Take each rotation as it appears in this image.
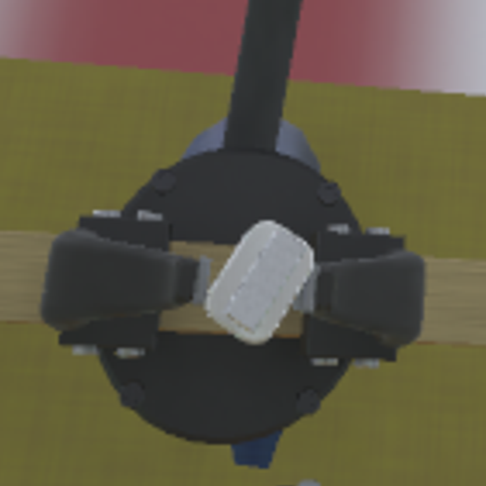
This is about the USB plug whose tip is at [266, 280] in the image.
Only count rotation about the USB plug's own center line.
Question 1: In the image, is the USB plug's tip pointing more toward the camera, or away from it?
toward
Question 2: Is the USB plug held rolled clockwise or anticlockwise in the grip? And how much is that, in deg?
clockwise, 28°
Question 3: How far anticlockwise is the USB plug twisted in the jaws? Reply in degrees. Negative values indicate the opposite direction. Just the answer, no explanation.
-28
